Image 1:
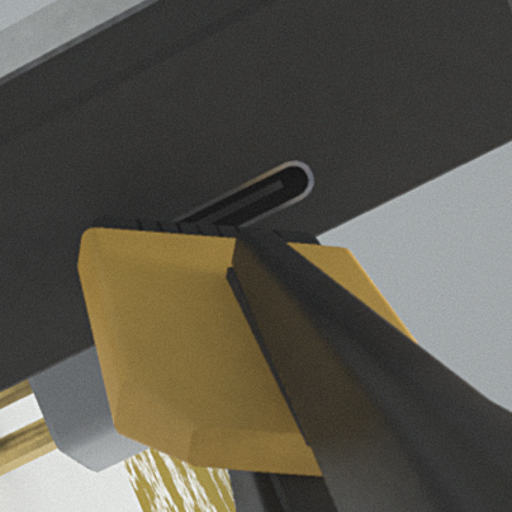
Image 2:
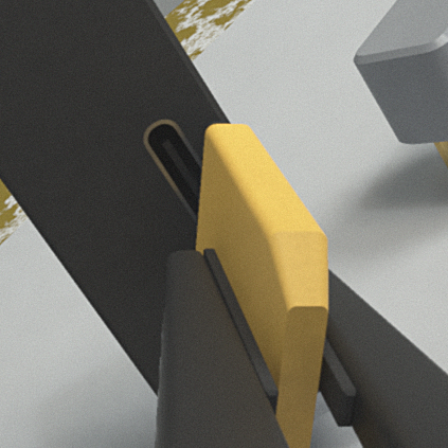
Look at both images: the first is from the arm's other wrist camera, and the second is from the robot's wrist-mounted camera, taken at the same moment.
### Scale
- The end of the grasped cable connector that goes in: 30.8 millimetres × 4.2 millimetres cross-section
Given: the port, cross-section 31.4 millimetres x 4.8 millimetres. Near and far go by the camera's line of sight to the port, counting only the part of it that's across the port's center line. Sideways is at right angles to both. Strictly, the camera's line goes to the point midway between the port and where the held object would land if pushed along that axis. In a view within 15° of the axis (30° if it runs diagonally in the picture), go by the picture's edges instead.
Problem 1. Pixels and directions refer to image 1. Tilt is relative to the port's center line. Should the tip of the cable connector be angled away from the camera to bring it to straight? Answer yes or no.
no

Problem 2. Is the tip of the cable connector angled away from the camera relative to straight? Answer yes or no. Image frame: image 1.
yes

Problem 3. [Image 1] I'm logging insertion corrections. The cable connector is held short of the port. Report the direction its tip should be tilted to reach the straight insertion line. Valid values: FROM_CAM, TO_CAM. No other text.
TO_CAM

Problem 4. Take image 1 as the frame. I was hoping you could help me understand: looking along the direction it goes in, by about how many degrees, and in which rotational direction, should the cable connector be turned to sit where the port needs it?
33.9° counterclockwise

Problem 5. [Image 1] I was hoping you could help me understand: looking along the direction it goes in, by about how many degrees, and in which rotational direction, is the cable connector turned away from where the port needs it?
33.9° clockwise
